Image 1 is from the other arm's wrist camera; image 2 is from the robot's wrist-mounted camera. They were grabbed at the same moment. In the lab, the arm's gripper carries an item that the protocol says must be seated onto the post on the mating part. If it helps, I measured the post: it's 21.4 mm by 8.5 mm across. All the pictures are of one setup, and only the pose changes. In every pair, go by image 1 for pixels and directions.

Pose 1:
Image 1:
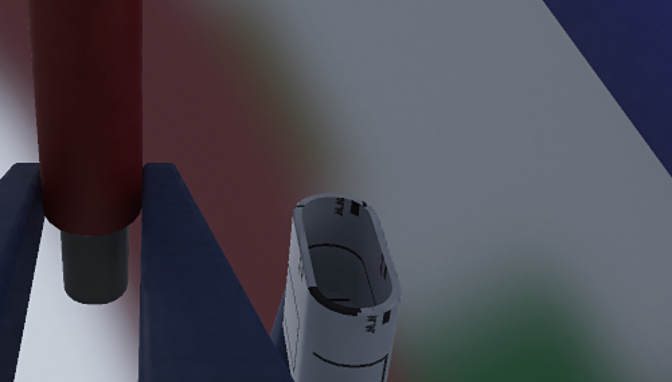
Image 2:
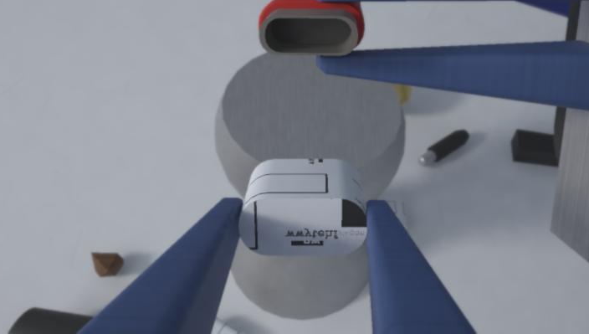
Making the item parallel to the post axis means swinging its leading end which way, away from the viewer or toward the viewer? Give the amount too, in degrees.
toward, 2.2 degrees
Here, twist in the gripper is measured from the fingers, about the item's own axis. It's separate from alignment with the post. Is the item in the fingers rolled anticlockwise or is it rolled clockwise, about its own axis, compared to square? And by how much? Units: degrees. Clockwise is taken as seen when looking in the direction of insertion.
0.0 degrees
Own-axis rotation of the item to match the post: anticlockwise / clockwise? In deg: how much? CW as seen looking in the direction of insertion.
0.0 degrees
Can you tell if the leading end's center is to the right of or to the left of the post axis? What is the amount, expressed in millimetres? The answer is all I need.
right, 34.0 mm
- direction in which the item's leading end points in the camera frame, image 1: [0.00, -0.87, -0.50]
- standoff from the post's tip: 0.9 mm

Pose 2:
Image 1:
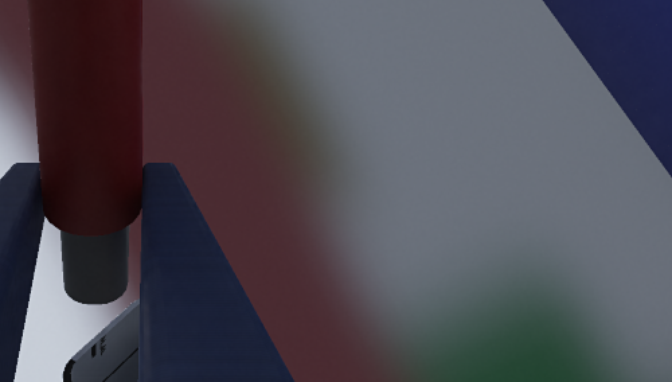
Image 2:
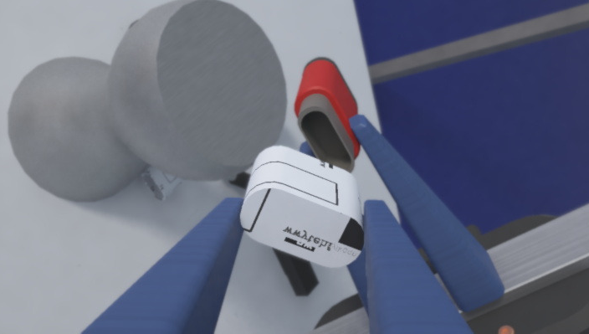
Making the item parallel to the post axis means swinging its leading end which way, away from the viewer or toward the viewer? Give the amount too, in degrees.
toward, 3.3 degrees
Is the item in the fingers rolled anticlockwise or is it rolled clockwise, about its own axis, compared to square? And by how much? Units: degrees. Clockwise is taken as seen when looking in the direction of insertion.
clockwise, 23.5 degrees
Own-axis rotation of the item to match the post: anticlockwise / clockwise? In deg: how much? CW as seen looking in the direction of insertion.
clockwise, 37.3 degrees
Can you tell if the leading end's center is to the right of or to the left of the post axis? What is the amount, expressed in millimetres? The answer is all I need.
right, 4.9 mm
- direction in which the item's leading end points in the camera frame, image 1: [0.00, -0.88, -0.48]
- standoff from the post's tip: 19.5 mm

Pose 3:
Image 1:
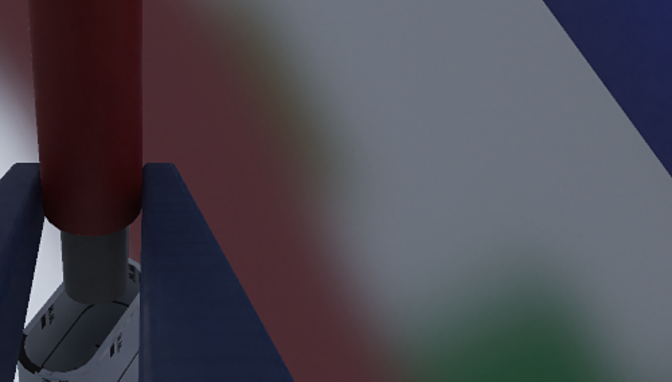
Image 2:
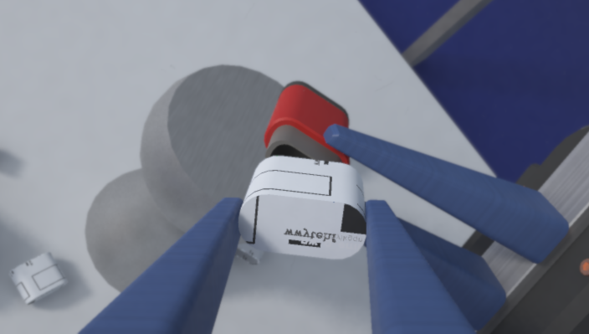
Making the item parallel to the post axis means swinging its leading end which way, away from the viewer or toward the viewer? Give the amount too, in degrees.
0.0 degrees
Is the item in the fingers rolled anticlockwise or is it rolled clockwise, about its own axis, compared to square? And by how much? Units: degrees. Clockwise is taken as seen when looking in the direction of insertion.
clockwise, 6.2 degrees
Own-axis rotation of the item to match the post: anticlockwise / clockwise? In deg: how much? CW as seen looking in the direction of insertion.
clockwise, 27.4 degrees
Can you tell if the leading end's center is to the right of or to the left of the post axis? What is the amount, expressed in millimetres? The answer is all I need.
left, 2.1 mm
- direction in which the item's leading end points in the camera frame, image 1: [0.00, -0.85, -0.53]
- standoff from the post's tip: 11.8 mm

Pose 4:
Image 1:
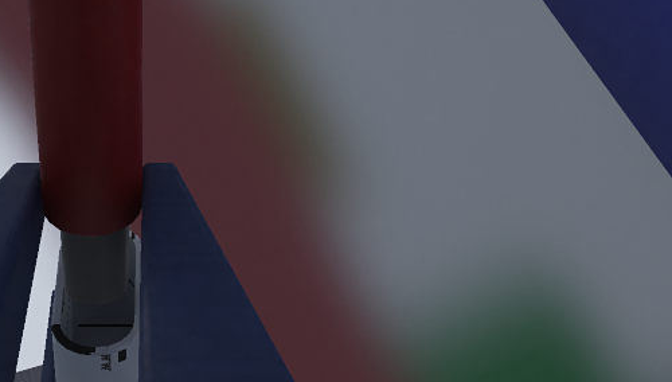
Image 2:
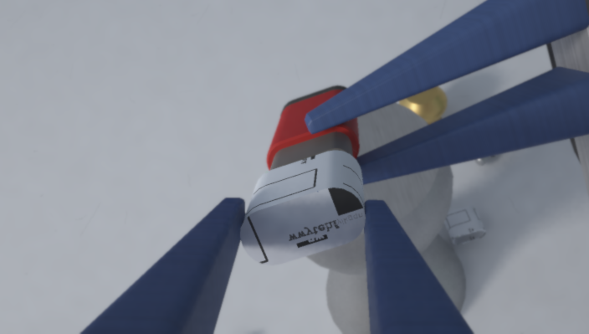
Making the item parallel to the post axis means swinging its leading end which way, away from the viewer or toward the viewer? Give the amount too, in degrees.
0.0 degrees
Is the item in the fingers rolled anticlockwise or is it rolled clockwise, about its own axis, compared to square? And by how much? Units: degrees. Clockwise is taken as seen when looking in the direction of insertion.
anticlockwise, 20.2 degrees
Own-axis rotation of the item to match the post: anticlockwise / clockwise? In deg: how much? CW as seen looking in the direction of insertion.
0.0 degrees
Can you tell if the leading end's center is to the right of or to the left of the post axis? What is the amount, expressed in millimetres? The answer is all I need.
0.0 mm
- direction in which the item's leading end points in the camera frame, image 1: [0.00, -0.85, -0.53]
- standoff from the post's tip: 6.9 mm
